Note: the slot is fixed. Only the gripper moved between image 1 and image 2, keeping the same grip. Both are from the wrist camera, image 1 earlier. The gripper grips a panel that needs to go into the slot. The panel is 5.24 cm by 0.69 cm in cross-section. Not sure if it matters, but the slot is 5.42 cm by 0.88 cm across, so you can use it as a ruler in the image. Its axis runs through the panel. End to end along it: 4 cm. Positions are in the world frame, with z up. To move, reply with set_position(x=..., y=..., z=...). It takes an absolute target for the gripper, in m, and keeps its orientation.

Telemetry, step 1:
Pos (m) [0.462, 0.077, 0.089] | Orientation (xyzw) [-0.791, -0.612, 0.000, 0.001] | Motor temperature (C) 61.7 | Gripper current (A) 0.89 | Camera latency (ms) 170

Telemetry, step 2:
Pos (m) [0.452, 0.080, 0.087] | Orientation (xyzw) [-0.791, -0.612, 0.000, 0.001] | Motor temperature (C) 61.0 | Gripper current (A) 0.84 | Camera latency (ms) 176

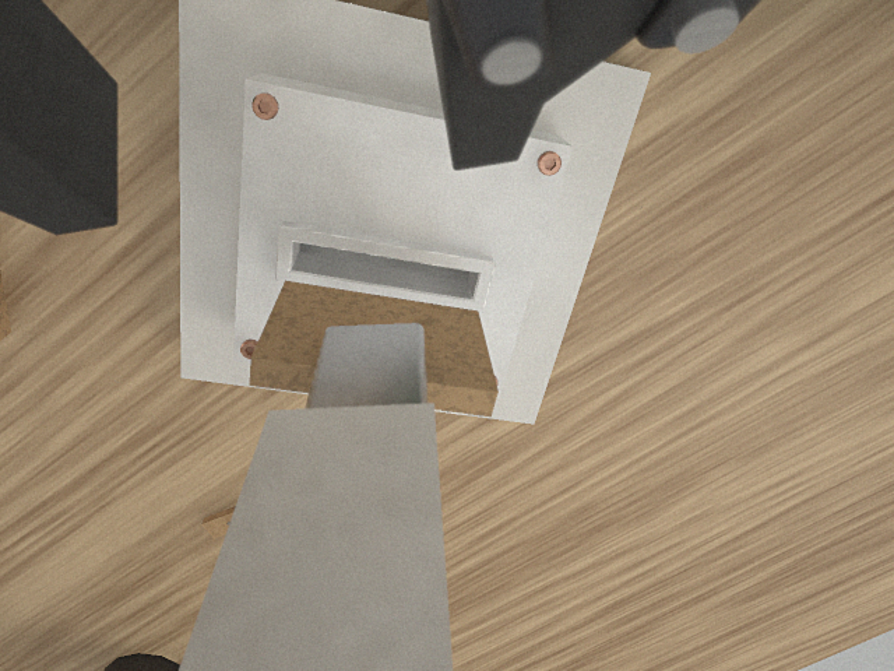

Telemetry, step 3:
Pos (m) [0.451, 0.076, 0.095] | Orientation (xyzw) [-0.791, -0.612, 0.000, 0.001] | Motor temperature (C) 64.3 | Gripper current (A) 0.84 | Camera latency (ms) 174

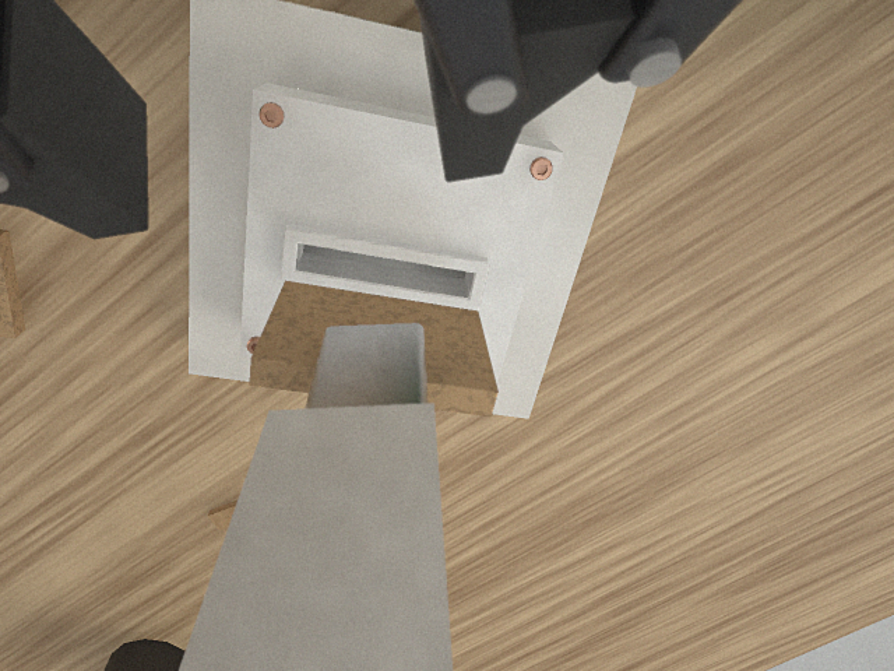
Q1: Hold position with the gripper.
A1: set_position(x=0.451, y=0.076, z=0.095)
